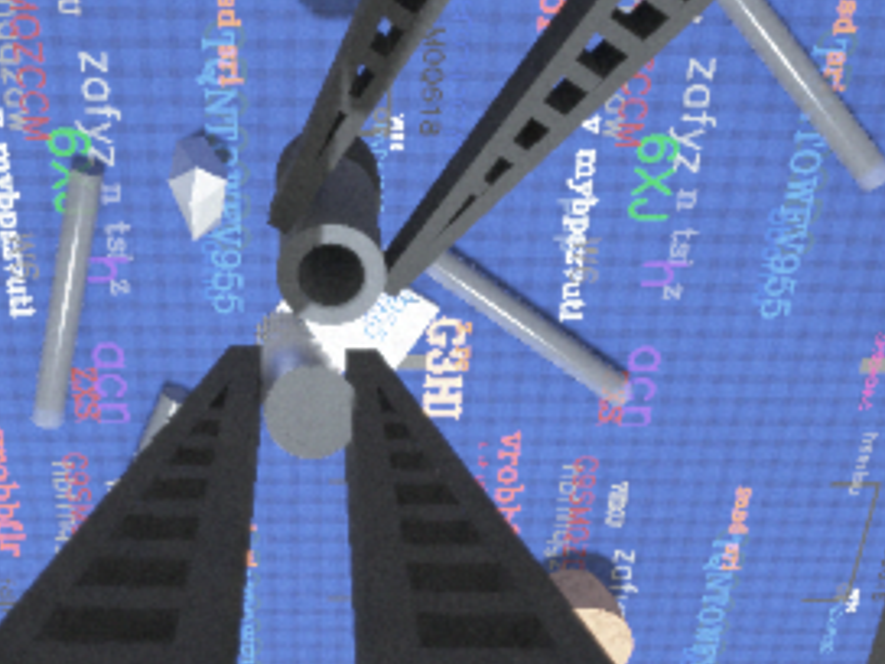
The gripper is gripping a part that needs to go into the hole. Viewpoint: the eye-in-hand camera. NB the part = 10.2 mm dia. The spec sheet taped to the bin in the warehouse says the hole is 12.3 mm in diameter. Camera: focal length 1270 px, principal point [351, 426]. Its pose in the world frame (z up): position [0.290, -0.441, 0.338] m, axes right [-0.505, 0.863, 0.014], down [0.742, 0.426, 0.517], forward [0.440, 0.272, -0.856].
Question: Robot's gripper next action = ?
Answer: Swing the part's back end 3° left and 20° farther from the camera, pivoting on its tip. Shift the part 8.7 mm right and 7.3 mm closer to the camera. Then guide it straight in.

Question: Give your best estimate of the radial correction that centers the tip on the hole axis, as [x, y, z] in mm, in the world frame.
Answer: [-10.6, 4.1, -0.4]

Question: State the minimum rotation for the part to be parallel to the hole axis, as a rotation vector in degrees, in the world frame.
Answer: [-7, 19, 0]

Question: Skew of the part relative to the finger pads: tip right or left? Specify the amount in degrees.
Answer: 3° left

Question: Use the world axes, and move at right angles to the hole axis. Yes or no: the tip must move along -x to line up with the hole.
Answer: Yes

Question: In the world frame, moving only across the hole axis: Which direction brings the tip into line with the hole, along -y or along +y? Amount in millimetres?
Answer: 4.1 mm +y

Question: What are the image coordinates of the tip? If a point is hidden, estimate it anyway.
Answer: [282, 338]

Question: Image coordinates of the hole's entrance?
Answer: [331, 276]

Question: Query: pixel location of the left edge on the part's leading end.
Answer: [255, 338]

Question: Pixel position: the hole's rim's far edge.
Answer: [330, 307]

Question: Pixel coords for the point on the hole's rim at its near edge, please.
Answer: [331, 244]

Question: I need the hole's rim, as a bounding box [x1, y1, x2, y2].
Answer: [297, 244, 364, 307]

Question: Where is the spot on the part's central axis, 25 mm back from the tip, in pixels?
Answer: [287, 352]

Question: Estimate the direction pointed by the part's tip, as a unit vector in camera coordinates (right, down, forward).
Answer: [-0.09, -0.16, 0.98]

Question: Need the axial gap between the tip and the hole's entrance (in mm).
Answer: 11.0

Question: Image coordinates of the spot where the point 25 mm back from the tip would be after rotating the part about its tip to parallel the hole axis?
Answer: [279, 405]

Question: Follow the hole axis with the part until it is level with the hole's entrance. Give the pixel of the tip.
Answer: [283, 312]
